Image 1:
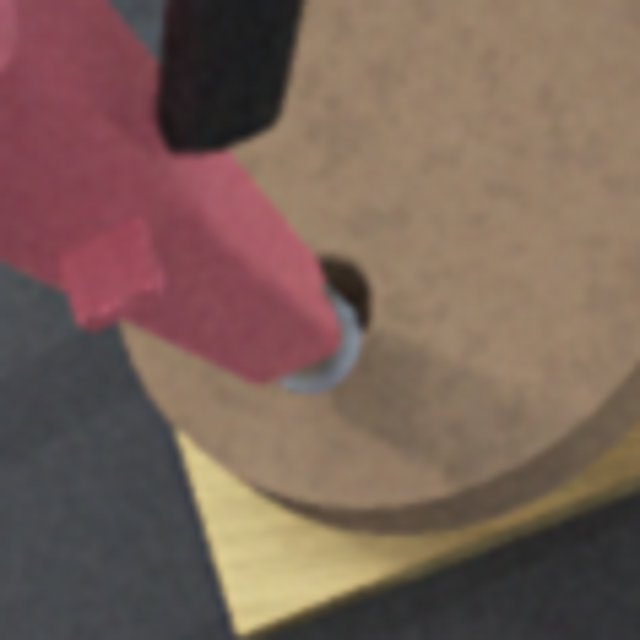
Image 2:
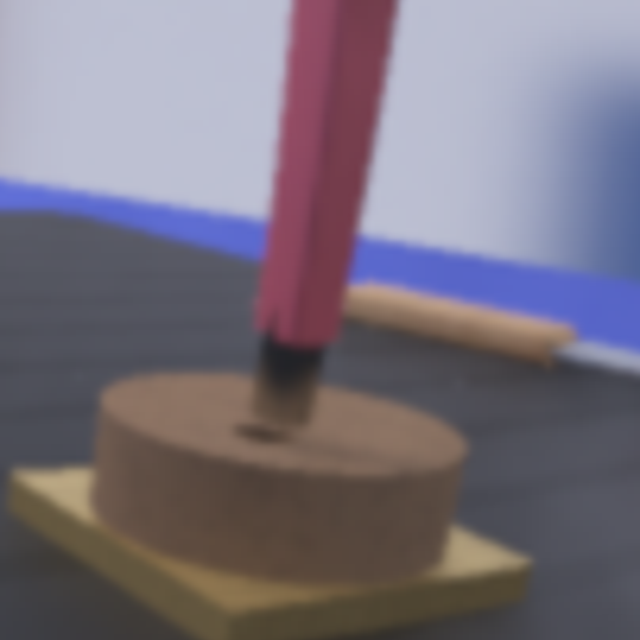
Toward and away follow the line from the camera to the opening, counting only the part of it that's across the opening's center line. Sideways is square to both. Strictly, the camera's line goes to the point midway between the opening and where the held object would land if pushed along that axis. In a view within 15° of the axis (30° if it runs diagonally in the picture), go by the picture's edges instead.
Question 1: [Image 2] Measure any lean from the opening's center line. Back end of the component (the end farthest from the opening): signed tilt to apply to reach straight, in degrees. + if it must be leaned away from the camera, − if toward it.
3.7°
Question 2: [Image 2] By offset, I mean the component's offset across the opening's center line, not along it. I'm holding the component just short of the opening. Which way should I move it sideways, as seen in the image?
Left.
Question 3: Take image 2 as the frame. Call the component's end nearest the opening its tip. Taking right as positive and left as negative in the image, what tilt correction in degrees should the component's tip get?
2.2°
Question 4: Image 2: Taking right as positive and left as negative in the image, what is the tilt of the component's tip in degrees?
-2.2°
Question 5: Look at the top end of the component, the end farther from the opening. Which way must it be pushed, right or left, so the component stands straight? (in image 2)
Left
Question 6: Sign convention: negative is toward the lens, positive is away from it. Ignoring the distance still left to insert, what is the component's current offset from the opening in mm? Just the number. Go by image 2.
-3
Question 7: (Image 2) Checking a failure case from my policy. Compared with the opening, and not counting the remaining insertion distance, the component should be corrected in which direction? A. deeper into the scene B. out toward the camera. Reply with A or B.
A
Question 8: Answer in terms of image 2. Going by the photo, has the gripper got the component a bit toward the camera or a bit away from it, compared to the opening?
A bit toward the camera, 3 mm.
